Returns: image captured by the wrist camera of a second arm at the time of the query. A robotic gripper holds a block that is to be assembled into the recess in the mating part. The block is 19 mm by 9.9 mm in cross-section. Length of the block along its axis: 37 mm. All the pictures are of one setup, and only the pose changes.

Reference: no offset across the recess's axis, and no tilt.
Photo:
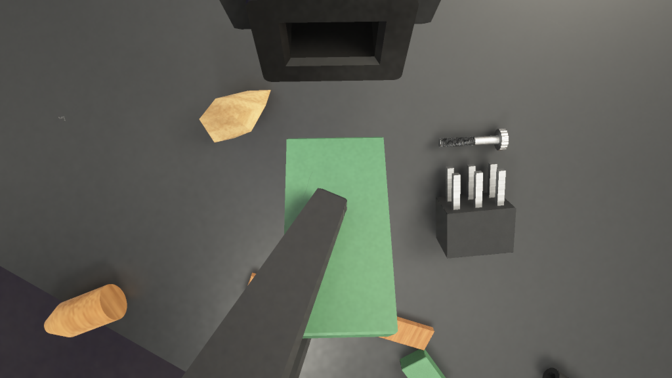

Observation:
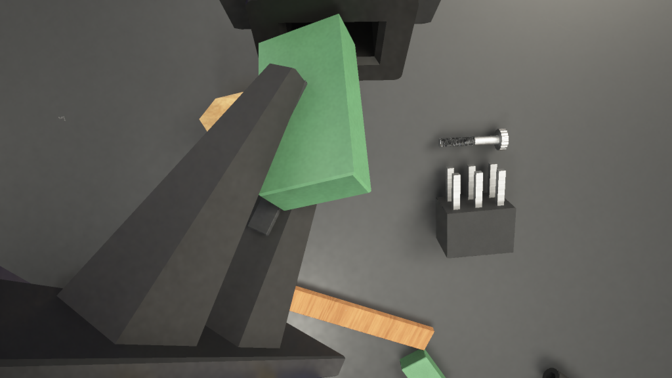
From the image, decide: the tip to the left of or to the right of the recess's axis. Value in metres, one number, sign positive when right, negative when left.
-0.0057
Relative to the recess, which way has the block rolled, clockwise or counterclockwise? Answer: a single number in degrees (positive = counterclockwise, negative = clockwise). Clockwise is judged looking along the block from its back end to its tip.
22.1
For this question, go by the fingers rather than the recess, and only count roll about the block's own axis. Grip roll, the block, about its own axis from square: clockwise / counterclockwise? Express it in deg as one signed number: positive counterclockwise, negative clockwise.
0.0
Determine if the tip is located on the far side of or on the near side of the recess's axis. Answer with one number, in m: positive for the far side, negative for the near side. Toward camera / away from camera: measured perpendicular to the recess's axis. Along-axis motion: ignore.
-0.0031
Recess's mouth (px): (332, 45)
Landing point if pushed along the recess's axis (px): (307, 35)

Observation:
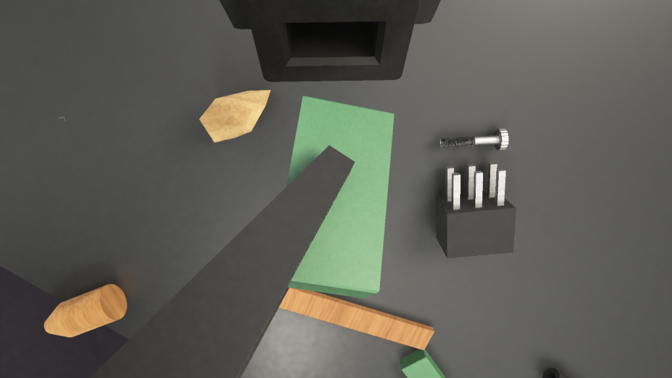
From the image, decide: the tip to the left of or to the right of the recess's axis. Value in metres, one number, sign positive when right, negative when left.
0.0023
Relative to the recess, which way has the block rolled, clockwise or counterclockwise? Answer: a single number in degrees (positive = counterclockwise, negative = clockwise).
-8.7
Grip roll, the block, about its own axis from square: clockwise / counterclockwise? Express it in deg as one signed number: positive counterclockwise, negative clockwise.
0.0
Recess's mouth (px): (332, 45)
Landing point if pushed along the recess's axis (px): (342, 45)

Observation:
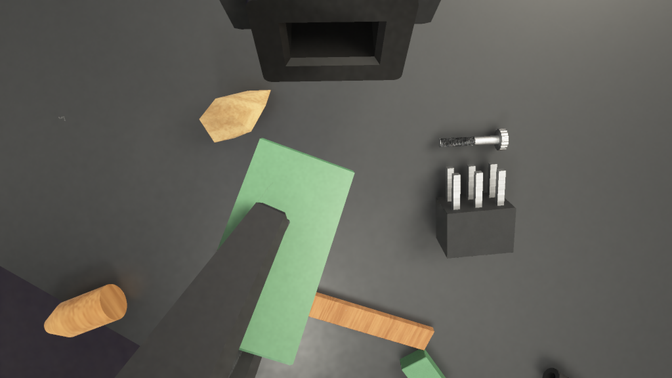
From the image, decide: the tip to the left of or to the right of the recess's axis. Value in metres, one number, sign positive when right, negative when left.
-0.0059
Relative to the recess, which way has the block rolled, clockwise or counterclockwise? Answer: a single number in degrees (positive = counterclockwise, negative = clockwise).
-11.2
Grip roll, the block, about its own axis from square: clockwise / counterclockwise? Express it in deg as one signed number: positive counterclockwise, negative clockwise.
-12.6
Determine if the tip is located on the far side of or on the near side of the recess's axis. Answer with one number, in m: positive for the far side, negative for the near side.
-0.0013
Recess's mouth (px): (332, 45)
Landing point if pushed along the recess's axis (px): (306, 41)

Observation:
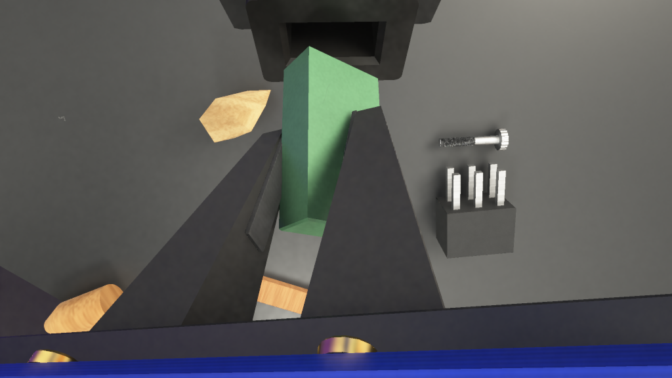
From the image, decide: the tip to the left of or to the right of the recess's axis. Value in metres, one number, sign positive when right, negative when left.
-0.0003
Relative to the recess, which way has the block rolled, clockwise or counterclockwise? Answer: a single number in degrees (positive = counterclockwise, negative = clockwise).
-37.2
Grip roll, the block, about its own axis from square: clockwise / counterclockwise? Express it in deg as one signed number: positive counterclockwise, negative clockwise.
31.1
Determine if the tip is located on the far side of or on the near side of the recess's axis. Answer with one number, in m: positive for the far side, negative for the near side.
0.0000
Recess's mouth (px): (332, 45)
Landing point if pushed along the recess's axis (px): (331, 45)

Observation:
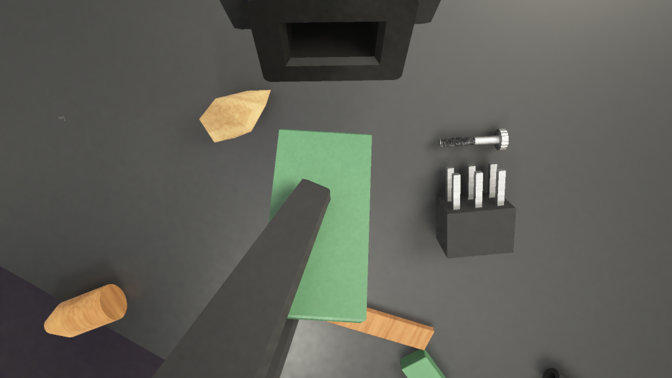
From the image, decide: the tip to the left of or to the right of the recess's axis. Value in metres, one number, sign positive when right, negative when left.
-0.0019
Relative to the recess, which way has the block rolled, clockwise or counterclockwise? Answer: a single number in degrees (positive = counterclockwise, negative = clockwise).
-0.9
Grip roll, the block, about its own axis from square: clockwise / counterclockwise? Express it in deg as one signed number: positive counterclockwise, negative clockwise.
-0.1
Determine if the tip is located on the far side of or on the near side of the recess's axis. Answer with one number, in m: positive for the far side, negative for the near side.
0.0026
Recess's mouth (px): (332, 45)
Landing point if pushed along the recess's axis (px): (324, 53)
